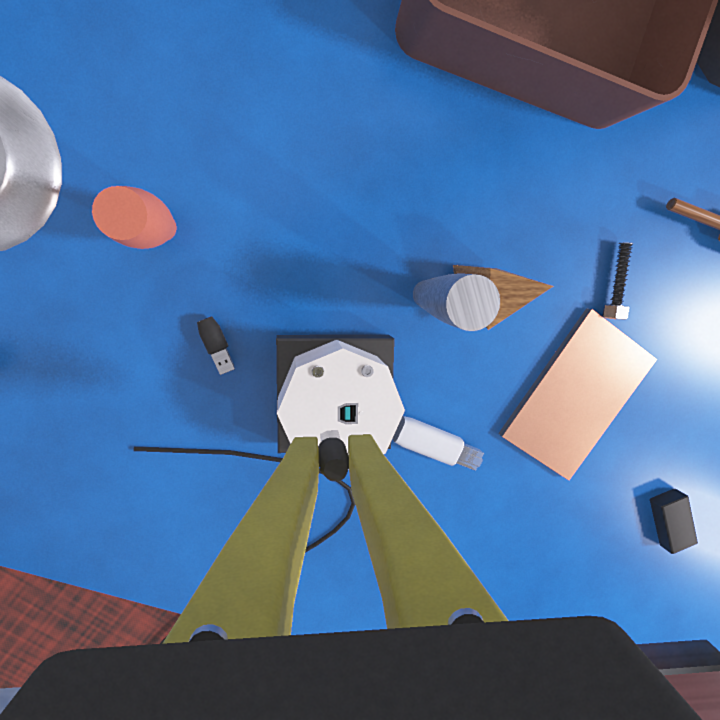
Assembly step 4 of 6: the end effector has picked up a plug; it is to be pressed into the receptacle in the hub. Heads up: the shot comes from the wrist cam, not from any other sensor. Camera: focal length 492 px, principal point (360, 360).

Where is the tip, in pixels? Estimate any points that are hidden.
(329, 439)
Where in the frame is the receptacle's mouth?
(347, 413)
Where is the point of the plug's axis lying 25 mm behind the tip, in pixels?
(334, 464)
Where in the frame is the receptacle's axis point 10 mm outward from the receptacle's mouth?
(350, 420)
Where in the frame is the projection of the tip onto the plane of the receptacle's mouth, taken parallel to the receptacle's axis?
(322, 413)
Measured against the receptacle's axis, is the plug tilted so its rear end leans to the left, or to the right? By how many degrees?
Left, 1°
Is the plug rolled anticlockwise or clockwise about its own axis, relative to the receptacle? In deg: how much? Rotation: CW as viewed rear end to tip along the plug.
Anticlockwise, 2°
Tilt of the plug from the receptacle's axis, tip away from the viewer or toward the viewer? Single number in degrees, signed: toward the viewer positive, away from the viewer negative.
1
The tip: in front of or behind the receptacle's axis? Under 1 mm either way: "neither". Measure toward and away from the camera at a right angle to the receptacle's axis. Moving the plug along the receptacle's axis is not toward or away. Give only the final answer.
In front
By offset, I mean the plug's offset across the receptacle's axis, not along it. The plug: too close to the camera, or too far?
Too close
